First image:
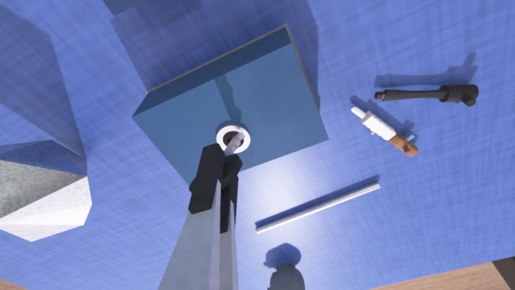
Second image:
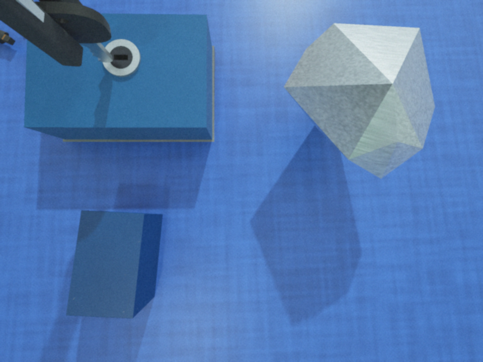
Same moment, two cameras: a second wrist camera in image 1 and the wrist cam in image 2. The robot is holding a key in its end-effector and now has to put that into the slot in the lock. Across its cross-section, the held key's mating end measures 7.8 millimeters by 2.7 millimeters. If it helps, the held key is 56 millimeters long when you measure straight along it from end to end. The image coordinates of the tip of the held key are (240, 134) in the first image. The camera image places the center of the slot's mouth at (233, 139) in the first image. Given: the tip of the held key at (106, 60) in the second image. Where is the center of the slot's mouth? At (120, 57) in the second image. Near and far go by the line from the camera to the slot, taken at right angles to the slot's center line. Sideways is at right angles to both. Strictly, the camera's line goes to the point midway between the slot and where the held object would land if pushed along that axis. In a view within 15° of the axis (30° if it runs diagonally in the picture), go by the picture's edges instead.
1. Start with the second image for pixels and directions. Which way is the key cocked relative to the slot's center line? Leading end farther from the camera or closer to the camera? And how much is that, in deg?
15.3° farther

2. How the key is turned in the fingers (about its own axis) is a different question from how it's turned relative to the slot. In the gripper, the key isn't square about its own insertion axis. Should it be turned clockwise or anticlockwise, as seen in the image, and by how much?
clockwise, 10.5°
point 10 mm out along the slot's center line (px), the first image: (232, 149)
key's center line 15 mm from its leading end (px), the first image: (233, 146)
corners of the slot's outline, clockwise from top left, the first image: (226, 140), (237, 135), (240, 139), (228, 143)
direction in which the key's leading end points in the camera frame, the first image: [0.25, -0.48, 0.84]
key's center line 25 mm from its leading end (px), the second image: (89, 42)
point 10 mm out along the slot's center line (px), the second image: (112, 47)
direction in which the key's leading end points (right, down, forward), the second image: [-0.20, -0.15, 0.97]
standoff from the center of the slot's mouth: 2.4 mm
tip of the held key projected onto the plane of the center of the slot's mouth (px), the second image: (108, 62)
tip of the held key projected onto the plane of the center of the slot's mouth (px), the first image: (240, 132)

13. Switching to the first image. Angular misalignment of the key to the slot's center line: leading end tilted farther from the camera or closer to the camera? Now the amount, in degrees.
4.1° farther

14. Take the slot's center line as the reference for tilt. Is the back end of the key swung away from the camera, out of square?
No
